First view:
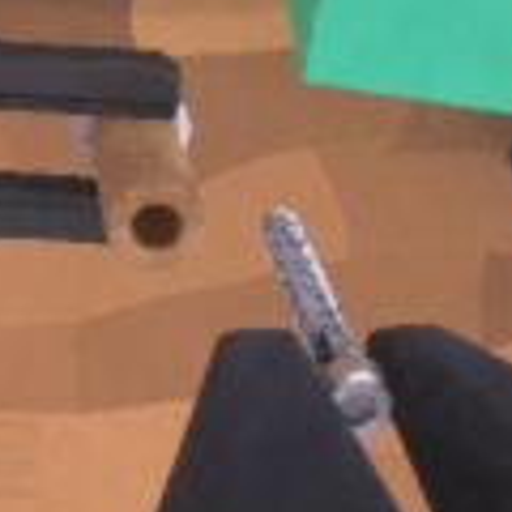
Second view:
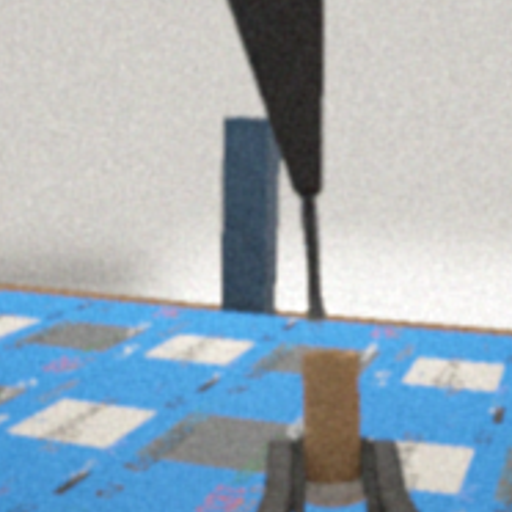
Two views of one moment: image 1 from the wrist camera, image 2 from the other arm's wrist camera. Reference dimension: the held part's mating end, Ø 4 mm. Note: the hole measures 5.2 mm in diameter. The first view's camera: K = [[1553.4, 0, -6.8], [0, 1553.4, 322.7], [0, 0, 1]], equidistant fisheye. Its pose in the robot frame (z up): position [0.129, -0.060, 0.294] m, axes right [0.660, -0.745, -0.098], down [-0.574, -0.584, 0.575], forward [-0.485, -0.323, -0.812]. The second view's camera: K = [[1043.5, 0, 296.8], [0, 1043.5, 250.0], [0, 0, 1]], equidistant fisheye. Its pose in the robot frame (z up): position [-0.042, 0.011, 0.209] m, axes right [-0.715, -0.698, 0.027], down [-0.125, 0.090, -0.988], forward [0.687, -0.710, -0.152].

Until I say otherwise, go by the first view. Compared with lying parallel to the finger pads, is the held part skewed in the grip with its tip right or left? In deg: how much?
0°
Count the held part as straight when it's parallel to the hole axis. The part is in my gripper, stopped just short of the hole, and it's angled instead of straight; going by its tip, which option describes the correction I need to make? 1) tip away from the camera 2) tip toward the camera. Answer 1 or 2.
2
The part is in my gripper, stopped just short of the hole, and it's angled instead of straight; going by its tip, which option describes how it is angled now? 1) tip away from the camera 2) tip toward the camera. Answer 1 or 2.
1
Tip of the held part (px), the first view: [279, 228]
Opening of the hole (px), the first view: [156, 229]
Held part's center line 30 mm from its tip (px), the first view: [351, 395]
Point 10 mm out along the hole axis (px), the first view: [168, 281]
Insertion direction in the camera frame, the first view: [-0.02, -0.52, 0.85]
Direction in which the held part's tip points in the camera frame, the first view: [-0.03, -0.49, 0.87]
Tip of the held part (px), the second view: [316, 322]
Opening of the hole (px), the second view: [330, 353]
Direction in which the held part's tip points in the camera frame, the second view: [0.07, 1.00, 0.02]
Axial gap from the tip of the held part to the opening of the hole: 4 mm
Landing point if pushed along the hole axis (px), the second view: [317, 345]
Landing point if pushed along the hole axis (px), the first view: [272, 207]
